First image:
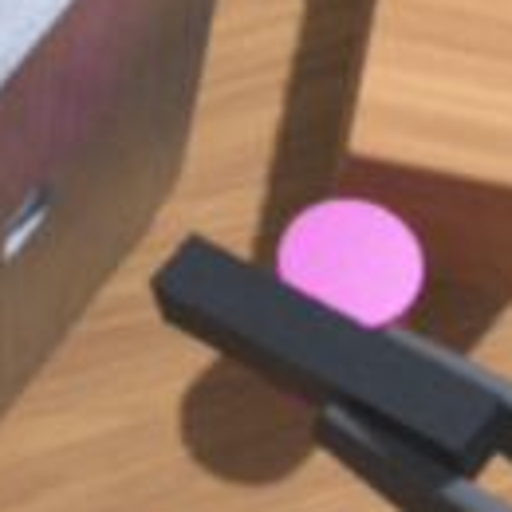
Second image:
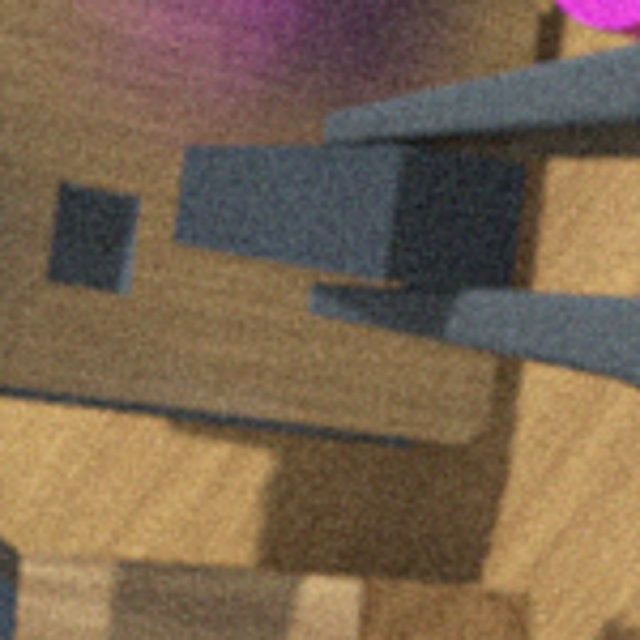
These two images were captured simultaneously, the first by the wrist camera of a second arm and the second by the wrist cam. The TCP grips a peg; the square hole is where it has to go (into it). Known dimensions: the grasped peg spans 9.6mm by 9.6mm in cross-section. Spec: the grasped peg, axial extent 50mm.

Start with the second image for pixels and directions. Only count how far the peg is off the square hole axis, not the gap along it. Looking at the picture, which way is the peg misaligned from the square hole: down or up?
Up
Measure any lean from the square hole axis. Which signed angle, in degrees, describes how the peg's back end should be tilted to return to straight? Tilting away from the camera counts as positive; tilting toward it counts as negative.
+19°
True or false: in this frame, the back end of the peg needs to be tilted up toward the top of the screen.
True
